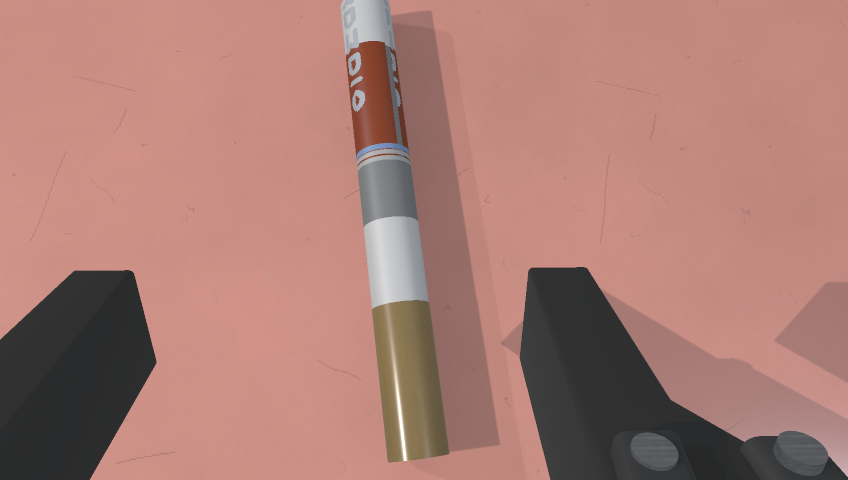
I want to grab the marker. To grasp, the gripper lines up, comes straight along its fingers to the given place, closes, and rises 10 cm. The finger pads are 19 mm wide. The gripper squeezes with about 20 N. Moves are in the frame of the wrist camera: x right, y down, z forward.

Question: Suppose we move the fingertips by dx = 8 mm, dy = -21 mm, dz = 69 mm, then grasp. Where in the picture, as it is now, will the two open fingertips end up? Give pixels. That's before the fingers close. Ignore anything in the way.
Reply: (285, 214) and (511, 213)

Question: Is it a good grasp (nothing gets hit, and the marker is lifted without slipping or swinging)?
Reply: Yes.
